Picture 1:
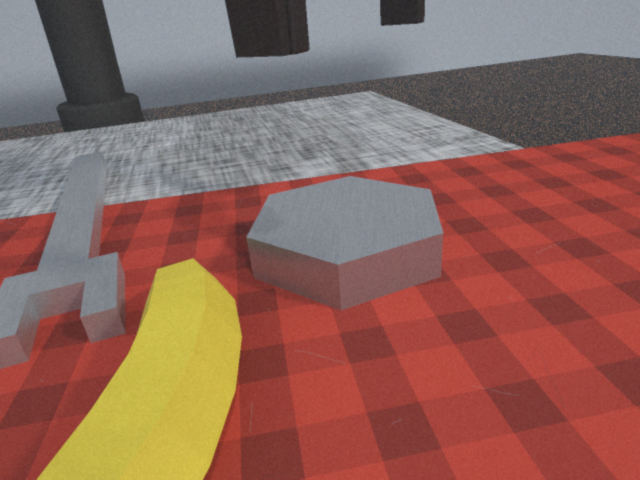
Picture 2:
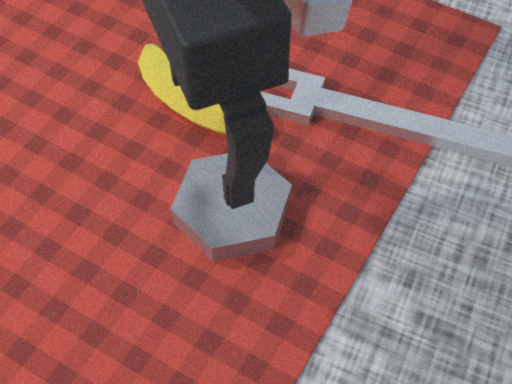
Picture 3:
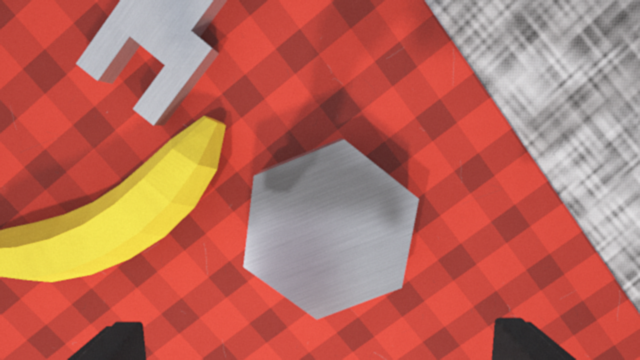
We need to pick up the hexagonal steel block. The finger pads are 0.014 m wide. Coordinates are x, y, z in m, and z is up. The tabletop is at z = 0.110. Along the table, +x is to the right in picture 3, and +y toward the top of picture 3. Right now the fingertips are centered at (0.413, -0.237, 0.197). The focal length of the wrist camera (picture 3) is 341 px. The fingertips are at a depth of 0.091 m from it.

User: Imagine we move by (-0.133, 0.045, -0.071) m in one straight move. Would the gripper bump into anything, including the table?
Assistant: Yes.

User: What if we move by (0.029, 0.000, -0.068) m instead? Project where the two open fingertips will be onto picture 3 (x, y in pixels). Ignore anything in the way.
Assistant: (281, 253) and (479, 251)
